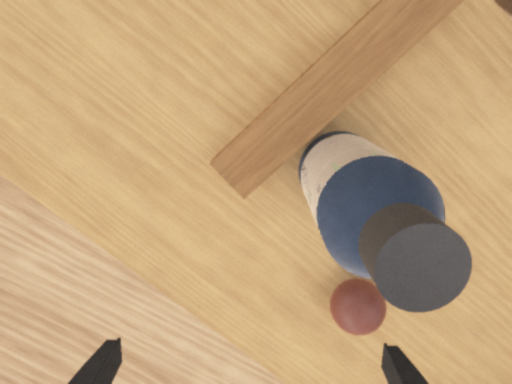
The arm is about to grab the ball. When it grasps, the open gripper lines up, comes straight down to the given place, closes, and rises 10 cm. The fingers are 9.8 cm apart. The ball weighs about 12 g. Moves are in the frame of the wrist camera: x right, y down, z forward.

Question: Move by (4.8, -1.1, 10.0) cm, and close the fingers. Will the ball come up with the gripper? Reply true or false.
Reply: false
